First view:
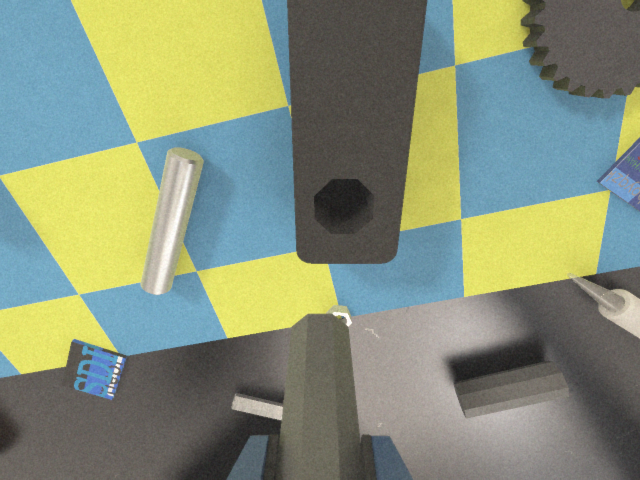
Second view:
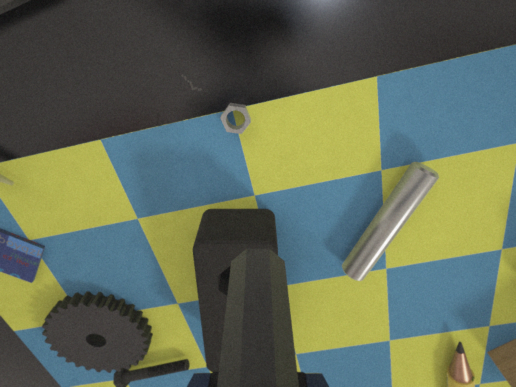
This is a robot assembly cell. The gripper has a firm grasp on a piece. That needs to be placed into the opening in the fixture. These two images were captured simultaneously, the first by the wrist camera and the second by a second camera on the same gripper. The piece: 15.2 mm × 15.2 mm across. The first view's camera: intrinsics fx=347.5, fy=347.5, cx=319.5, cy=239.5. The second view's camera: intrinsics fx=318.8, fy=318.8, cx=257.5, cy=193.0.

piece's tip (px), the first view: (319, 335)
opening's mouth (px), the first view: (344, 207)
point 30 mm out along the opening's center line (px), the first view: (352, 260)
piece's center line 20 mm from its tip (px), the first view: (319, 399)
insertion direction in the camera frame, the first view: [0.00, -0.47, 0.88]
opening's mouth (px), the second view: (240, 283)
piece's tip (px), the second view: (258, 269)
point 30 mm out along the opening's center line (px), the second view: (235, 351)
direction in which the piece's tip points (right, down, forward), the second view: [0.00, -0.47, 0.89]
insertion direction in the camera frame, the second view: [0.00, -0.47, 0.89]
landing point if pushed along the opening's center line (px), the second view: (258, 224)
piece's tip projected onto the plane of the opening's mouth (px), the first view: (319, 284)
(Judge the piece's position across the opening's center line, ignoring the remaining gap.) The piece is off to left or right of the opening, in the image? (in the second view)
Right
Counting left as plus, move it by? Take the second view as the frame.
5.8 mm
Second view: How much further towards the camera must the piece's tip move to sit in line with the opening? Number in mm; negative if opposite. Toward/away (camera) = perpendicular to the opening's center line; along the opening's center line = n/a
-27.9
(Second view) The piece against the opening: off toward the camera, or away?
toward the camera
